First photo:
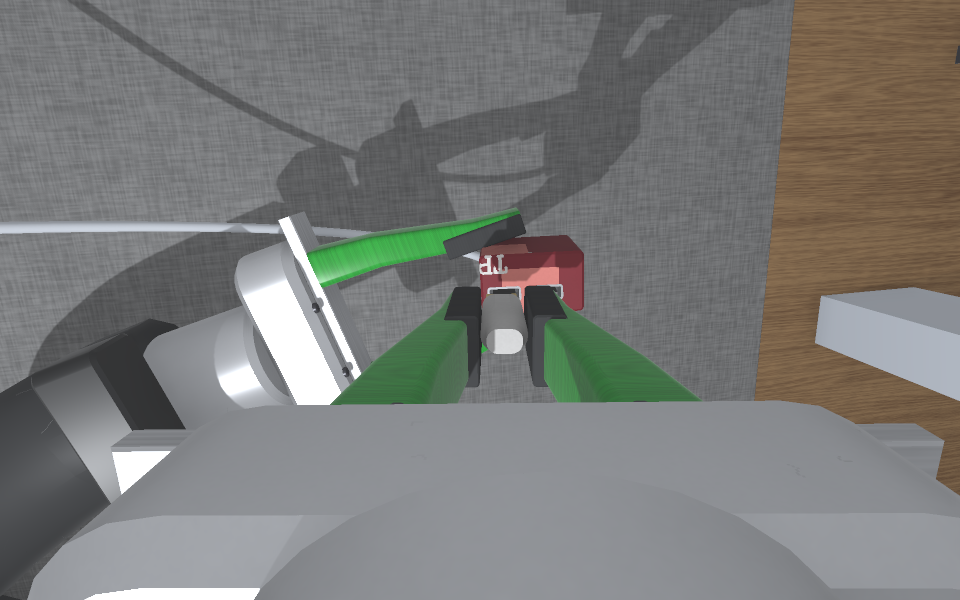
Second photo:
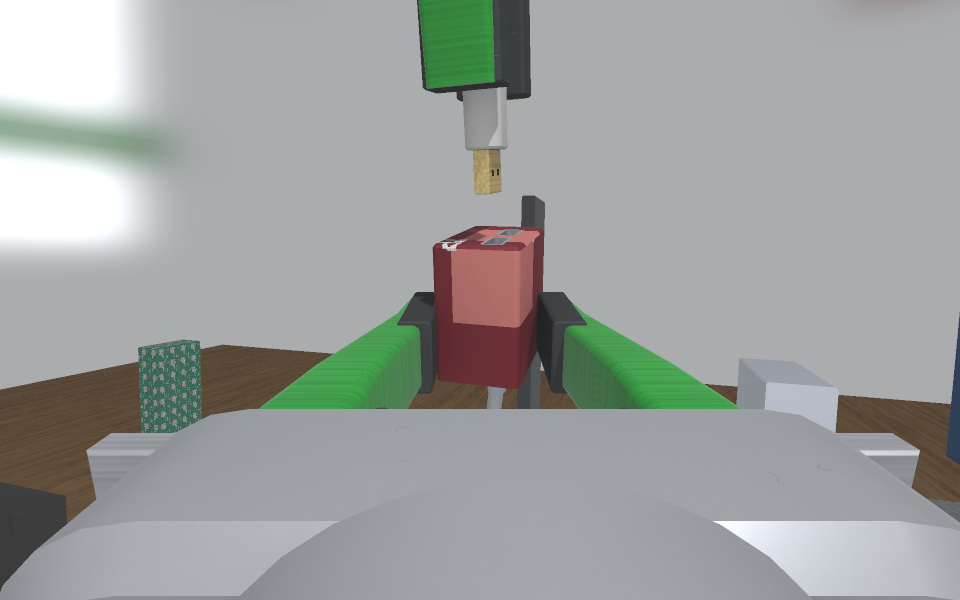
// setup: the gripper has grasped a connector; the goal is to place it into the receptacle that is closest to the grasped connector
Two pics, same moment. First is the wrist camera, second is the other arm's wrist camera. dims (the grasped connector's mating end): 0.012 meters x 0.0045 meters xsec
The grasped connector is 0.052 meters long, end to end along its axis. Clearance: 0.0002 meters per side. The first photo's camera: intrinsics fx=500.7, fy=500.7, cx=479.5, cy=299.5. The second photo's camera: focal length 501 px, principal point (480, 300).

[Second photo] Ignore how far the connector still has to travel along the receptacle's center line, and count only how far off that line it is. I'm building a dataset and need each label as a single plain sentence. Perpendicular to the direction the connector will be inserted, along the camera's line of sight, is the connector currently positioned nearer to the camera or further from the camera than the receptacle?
It is positioned nearer to the camera.

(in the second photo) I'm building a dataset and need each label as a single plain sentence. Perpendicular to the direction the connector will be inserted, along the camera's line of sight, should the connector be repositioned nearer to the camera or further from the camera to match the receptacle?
It should be repositioned further from the camera.

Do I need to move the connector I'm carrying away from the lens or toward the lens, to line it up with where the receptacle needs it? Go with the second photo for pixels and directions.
I need to move it away from the lens.

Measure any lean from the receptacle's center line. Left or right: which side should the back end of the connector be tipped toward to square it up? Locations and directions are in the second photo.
Right

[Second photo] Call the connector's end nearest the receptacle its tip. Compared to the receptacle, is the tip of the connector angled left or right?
Right.

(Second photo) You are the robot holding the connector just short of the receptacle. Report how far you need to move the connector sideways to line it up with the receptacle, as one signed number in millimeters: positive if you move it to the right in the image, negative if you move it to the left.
+2.3 mm

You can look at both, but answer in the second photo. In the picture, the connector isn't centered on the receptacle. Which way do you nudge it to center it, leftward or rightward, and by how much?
Rightward, 2.3 mm
